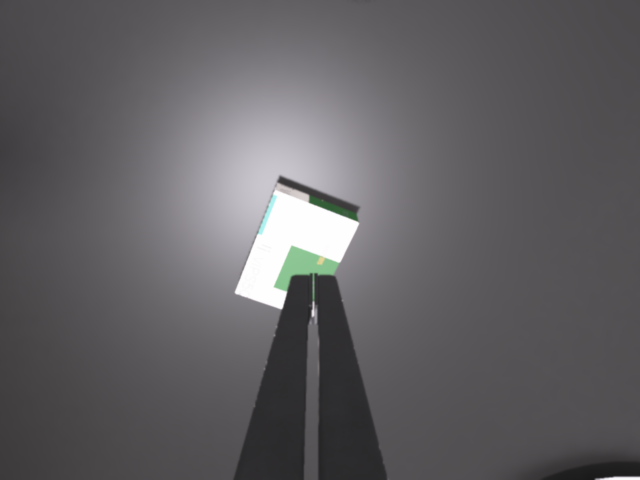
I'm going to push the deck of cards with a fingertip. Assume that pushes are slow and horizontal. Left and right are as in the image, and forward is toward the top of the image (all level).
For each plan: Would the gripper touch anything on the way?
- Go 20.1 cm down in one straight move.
Yes.
